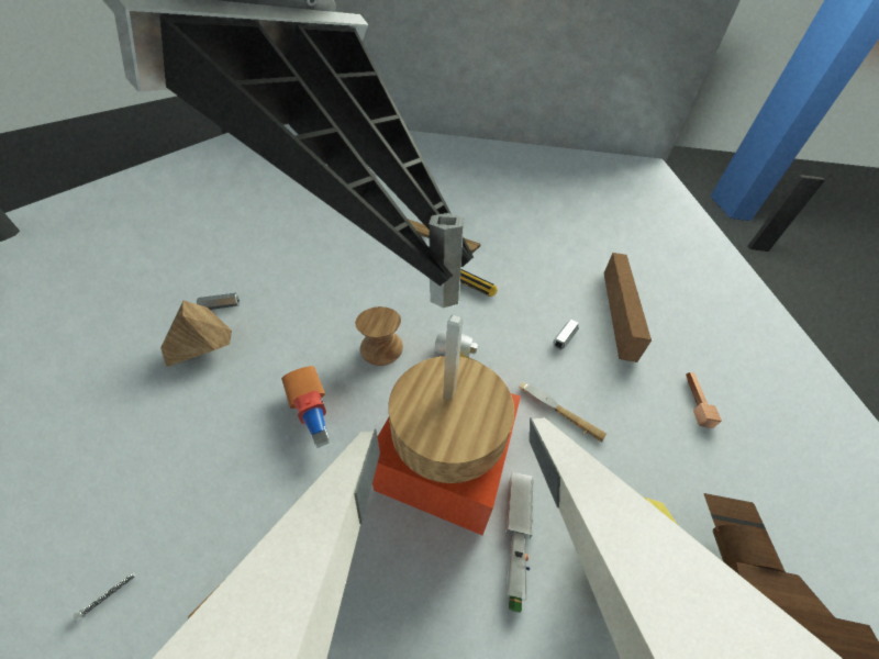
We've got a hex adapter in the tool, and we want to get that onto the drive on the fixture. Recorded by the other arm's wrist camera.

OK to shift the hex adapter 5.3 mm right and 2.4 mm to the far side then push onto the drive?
No. Twist the hex adapter 14.2° clockwise, as seen from its top. Then make that move, and guide it straight on.
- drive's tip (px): x=455, y=319
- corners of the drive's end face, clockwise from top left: x=451, y=314, x=462, y=317, x=458, y=324, x=448, y=321
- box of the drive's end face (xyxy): [448, 314, 462, 324]
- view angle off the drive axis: 48.3°
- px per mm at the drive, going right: 2.1
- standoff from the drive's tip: 13.7 mm
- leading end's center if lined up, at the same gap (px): x=457, y=296
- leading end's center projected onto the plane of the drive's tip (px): x=443, y=321
